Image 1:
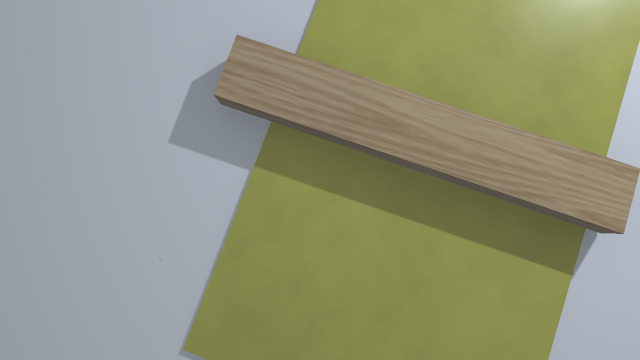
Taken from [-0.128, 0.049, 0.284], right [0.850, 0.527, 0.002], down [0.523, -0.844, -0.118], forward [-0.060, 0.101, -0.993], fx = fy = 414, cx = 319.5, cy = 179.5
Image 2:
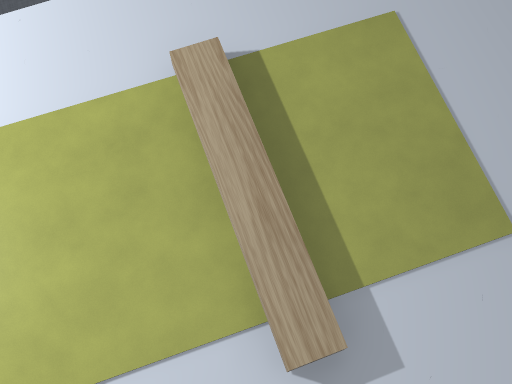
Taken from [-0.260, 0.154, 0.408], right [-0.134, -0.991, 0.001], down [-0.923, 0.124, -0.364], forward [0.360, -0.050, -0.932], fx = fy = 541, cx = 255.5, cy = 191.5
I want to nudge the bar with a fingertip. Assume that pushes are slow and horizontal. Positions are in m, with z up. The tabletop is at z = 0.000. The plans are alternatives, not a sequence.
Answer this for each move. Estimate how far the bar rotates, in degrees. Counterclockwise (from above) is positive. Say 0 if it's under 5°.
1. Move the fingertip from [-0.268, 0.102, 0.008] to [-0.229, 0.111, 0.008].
0
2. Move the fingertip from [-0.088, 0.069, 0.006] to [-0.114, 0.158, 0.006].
-14
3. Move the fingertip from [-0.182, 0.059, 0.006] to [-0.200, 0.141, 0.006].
-18
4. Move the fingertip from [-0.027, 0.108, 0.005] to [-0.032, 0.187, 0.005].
23
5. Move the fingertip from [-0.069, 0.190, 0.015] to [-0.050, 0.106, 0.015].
-29
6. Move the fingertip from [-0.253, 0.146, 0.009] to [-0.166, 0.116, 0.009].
16
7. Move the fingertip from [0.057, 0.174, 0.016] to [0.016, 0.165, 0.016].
0
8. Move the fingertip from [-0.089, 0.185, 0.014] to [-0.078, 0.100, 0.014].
-29
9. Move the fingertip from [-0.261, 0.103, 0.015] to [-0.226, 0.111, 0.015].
0
